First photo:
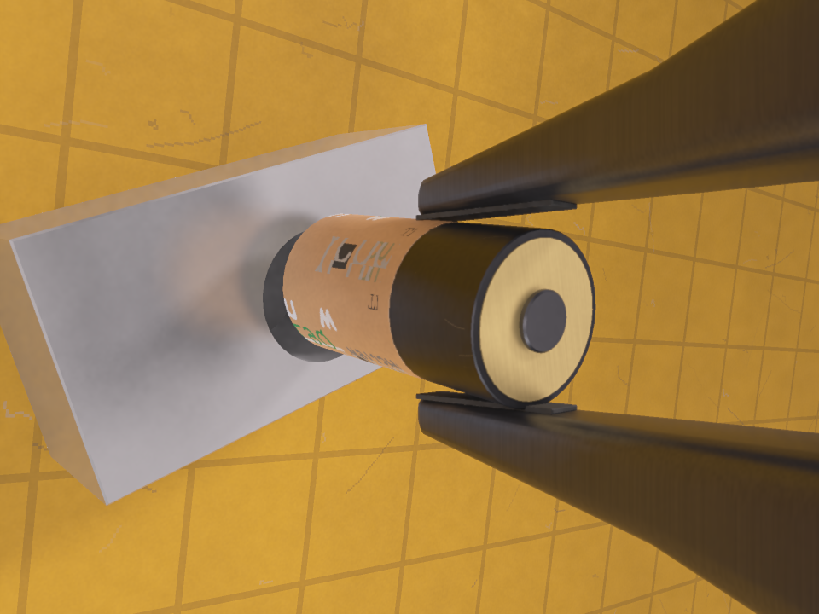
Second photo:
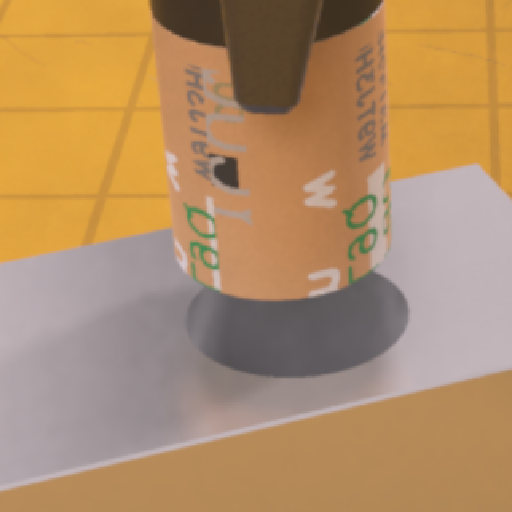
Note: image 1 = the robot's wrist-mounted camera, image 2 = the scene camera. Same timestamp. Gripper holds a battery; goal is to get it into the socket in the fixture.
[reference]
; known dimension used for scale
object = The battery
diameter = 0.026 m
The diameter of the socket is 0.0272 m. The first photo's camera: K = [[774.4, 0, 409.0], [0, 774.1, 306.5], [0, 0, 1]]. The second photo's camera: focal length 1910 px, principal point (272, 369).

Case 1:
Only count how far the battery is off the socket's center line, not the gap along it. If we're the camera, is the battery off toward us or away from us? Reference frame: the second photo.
away from us
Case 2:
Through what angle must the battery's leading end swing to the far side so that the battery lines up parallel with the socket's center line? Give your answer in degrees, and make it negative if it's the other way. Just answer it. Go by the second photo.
-2
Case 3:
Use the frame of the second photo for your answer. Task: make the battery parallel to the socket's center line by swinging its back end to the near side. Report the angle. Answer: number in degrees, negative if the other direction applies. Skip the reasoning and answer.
-2
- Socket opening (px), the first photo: (323, 295)
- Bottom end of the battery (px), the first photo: (341, 282)
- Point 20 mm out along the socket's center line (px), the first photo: (384, 305)
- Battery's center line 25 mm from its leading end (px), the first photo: (426, 298)
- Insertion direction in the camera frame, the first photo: [-0.64, -0.10, 0.76]
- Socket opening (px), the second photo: (297, 314)
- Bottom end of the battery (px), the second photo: (283, 242)
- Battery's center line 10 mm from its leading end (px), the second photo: (278, 169)
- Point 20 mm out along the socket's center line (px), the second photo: (289, 167)
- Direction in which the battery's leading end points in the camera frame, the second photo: [0.06, 0.81, 0.58]
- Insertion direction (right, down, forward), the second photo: [0.05, 0.83, 0.55]
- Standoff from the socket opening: 8.2 mm
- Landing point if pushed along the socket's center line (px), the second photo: (286, 300)
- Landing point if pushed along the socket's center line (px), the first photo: (318, 278)
